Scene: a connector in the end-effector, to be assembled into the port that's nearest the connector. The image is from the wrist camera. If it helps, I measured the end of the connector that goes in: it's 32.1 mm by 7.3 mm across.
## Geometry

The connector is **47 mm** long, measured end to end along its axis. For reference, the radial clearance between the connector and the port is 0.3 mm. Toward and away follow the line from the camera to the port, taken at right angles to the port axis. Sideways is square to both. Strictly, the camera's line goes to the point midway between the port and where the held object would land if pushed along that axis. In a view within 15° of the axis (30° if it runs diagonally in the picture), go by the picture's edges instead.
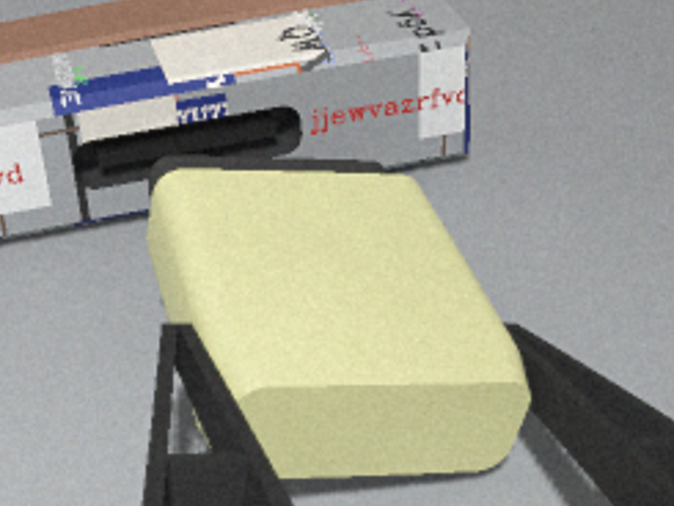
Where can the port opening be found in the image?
(189, 147)

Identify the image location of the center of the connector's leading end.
(269, 181)

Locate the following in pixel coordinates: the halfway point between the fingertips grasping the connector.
(345, 340)

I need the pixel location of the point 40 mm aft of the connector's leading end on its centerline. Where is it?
(360, 385)

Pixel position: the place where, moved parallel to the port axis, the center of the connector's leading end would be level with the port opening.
(243, 129)

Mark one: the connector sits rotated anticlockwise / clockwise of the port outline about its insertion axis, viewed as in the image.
clockwise

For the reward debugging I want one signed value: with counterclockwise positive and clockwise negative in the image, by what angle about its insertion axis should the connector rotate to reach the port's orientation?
13°

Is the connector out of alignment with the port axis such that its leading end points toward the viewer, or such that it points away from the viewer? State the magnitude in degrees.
toward, 1°
